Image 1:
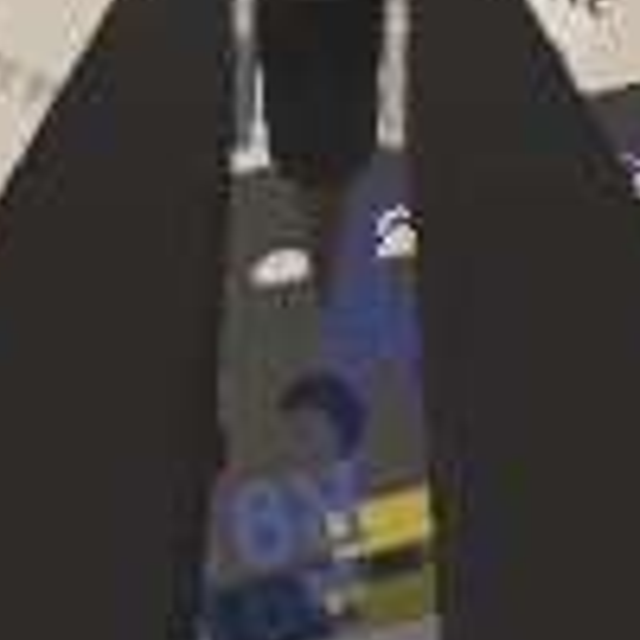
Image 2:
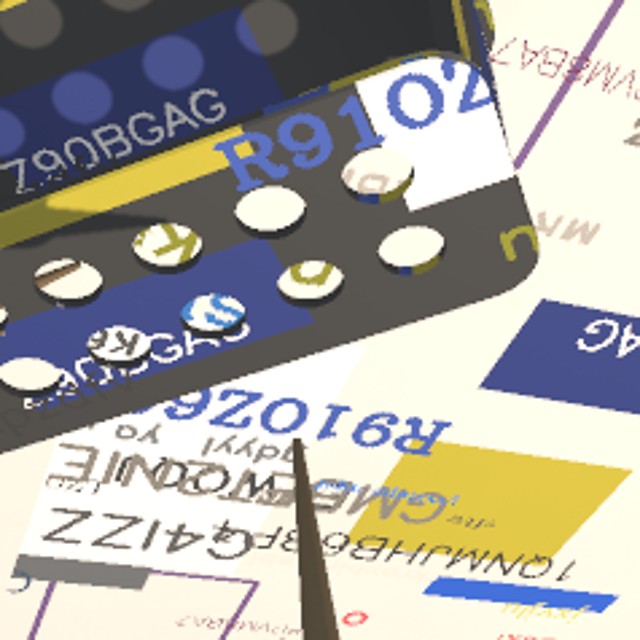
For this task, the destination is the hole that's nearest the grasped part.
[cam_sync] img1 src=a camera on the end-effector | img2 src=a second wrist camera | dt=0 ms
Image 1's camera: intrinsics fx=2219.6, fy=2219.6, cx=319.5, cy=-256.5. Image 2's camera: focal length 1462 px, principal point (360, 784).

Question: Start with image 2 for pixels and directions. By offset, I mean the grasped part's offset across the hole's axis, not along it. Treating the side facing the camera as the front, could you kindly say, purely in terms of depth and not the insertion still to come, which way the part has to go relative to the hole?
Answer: Toward the front
